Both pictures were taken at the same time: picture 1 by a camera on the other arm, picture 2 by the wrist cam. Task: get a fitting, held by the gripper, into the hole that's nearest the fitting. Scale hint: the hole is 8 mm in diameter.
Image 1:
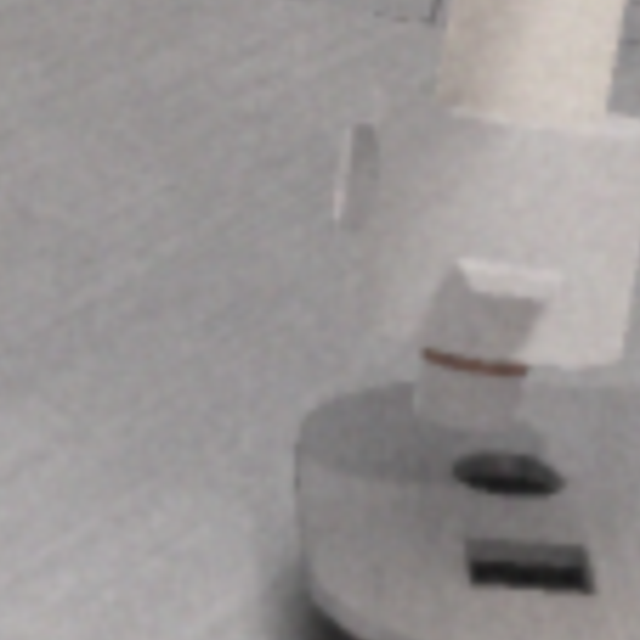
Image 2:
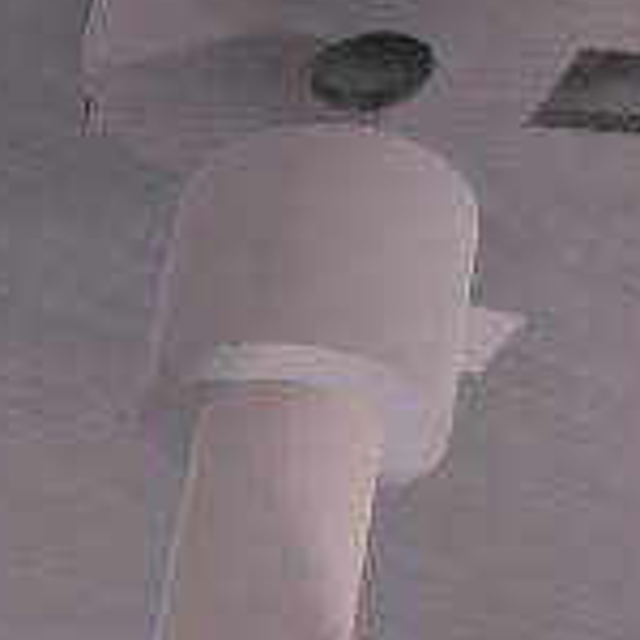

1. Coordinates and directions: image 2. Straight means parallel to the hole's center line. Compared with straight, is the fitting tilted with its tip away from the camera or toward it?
It's tilted with its tip away from the camera.
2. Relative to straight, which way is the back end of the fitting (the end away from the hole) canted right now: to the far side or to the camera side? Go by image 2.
Camera side
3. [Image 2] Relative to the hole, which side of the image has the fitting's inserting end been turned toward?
Right
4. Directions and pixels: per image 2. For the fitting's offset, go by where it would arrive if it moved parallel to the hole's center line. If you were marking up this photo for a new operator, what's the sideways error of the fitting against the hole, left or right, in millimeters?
Left, 2 mm
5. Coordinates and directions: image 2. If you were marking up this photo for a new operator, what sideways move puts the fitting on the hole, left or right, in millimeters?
Right, 2 mm
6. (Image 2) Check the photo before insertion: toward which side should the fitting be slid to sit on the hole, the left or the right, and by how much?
The right, 2 mm
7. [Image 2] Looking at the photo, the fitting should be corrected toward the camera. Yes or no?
Yes
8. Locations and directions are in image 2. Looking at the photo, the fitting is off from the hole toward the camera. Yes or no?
No
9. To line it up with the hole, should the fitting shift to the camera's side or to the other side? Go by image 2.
the camera's side
